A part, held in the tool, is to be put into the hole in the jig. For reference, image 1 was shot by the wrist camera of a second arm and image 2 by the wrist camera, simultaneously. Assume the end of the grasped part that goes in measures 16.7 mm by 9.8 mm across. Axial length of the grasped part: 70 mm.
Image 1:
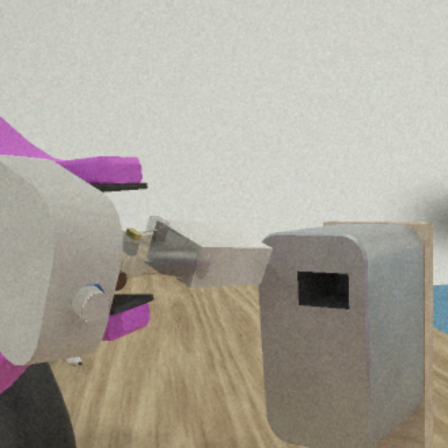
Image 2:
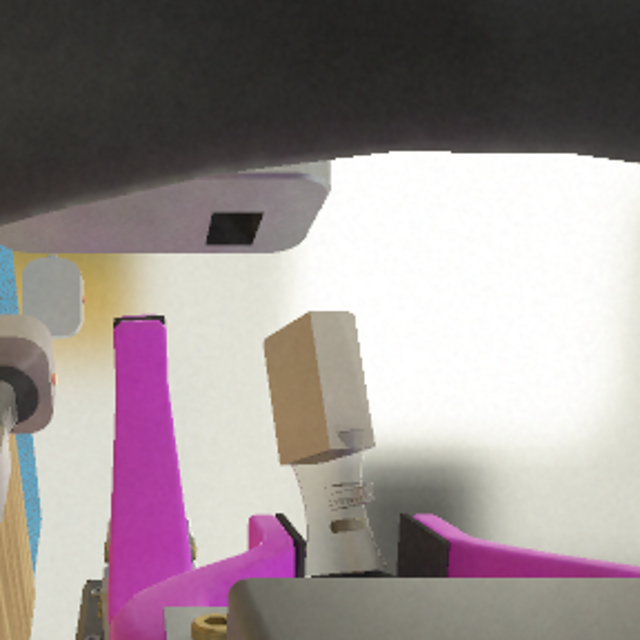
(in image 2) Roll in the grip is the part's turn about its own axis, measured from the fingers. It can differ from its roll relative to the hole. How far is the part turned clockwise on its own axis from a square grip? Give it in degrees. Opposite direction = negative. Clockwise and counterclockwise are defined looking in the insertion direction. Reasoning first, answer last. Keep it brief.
Across its leading end, its midline runs from [285, 325] to [327, 326]
Square in the fingers, that would run from [282, 328] to [330, 323]
So it's rolled about 22° clockwise
So: 22
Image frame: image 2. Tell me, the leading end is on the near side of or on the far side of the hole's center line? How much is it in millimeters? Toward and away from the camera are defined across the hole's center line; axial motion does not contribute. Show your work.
Image 2: leading end at [306, 325], hole at [233, 229]
Image 1: leading end at [245, 253], hole at [322, 289]
Let g be the gap along the axis, d the offset away from image 2's camera, and s the offset to the right in image 2
s ≈ 14.0 mm
In image 2 it looks 18.2 mm out along the axis: 0.93 g + 0.37 d - 0.02 s = 18.2
In image 1 it looks 16.6 mm out along the axis: 0.55 g - 0.83 d - 0.11 s = 16.6
Solving: g = 22.6 mm, d = -6.9 mm
So: 6.9 mm to the near side
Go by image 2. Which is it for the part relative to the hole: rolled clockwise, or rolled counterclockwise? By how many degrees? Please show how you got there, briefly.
Across its leading end, its midline runs from [285, 325] to [327, 326]
Matched to the hole, that would run from [282, 328] to [330, 323]
So it's rolled about 22° clockwise
So: 22° clockwise
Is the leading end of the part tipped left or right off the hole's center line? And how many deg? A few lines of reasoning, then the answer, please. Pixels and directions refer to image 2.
Leading end at [306, 325]
30 mm back along its center line: [329, 481]
If it were straight, that would be at [309, 483]
The difference has a component of 19.8 px right
At about 5.49 px/mm, that's 19.8 / 5.49 = 3.6 mm
Its tail end leans asin(3.6 / 30) = 7° that way, so its leading end points left
So: 7° left
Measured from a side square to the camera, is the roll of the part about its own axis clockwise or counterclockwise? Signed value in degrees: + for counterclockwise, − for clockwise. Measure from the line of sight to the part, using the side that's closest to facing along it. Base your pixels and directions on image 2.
-36
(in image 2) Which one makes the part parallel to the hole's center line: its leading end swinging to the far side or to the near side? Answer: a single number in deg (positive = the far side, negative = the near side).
-1
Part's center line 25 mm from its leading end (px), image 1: [174, 252]
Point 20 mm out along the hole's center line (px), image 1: [282, 302]
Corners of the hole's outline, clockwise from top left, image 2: [212, 212], [264, 212], [252, 245], [205, 245]
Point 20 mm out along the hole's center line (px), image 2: [234, 325]
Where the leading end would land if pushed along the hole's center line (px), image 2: [304, 210]
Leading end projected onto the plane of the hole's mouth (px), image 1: [294, 244]
